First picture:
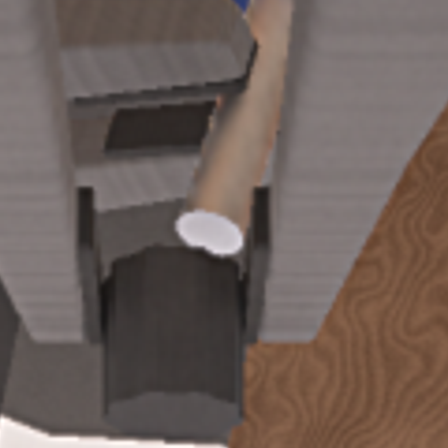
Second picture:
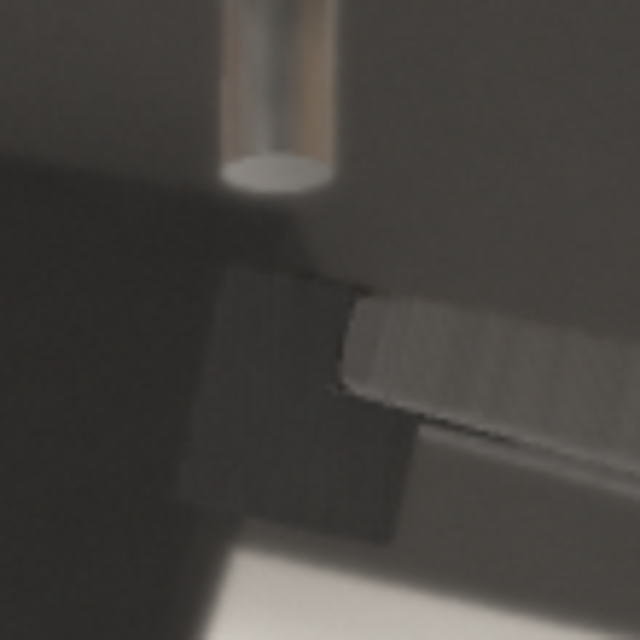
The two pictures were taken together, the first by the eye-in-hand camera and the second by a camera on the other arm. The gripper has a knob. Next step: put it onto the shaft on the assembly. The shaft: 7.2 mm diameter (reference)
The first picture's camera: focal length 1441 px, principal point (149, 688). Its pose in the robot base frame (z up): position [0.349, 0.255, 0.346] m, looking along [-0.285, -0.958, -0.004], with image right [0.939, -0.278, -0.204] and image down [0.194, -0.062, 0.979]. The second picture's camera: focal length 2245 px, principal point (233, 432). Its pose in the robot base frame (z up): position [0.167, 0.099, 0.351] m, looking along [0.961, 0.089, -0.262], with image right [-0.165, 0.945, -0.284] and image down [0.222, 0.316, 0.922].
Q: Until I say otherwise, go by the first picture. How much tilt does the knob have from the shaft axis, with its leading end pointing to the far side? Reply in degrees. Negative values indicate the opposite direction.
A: -5
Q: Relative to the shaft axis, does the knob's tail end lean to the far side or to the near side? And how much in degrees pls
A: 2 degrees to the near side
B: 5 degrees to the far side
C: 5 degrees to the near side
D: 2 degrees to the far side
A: B
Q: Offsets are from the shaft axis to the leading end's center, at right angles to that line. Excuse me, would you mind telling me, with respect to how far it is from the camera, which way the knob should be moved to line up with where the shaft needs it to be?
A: Farther from the camera
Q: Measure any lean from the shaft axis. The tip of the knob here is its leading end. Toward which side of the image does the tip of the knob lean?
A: Left
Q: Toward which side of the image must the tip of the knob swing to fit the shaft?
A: Right
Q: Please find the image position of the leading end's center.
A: (173, 275)
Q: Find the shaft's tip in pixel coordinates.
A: (210, 233)
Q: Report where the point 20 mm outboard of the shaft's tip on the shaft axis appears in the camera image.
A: (158, 396)
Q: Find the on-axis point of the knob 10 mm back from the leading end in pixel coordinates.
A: (173, 368)
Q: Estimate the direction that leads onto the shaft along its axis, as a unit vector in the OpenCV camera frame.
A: [0.27, -0.92, 0.28]
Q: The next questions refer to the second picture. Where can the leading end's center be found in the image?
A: (333, 288)
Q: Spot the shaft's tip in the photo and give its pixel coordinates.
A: (277, 174)
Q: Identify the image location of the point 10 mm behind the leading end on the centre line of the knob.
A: (299, 442)
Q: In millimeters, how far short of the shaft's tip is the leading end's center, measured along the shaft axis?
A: 8 mm
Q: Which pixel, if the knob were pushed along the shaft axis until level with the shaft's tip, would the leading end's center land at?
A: (332, 171)
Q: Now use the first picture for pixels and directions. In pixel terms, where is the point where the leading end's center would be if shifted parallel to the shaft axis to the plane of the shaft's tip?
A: (194, 212)
